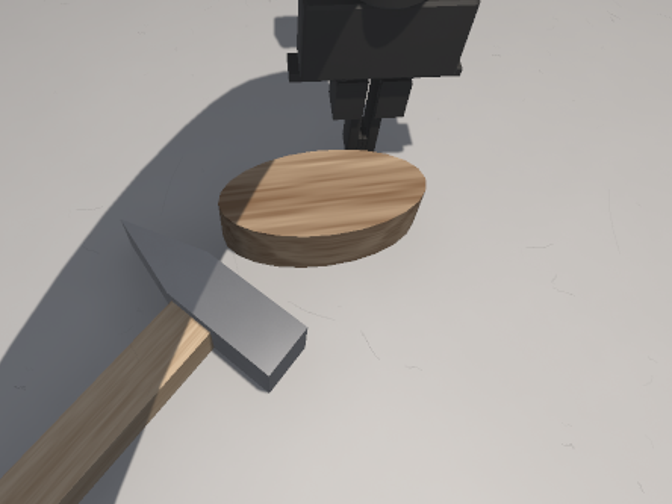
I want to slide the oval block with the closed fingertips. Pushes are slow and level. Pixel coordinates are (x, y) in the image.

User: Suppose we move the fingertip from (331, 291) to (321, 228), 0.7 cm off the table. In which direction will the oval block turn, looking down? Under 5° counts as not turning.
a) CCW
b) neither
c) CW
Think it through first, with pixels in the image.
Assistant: In the image, it goes mostly up.
The center of mass is at (321, 208). Projected to the push's height, it's at (319, 218).
The push's line passes through the center of mass.
Pushing up, through the center of mass, slides it with almost no turn.
Answer: b
